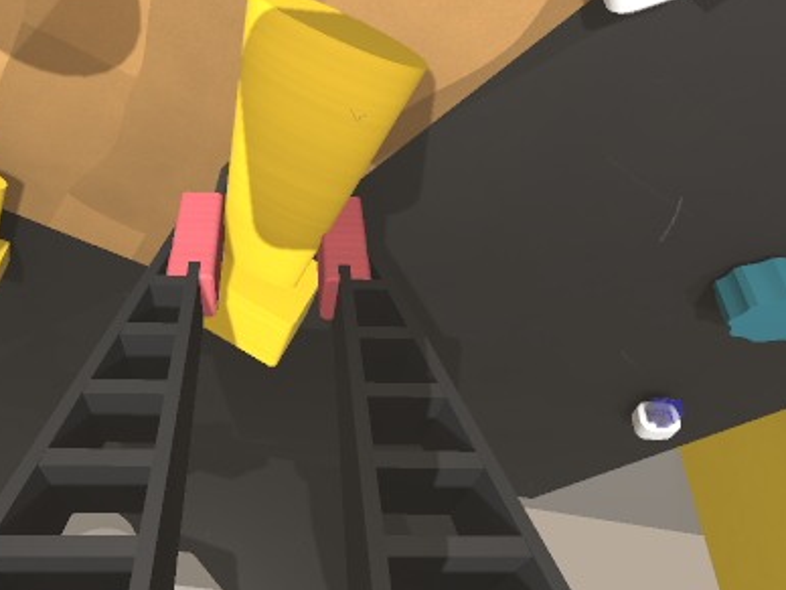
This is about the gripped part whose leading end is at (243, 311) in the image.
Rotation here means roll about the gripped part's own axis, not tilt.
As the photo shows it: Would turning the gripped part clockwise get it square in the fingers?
no
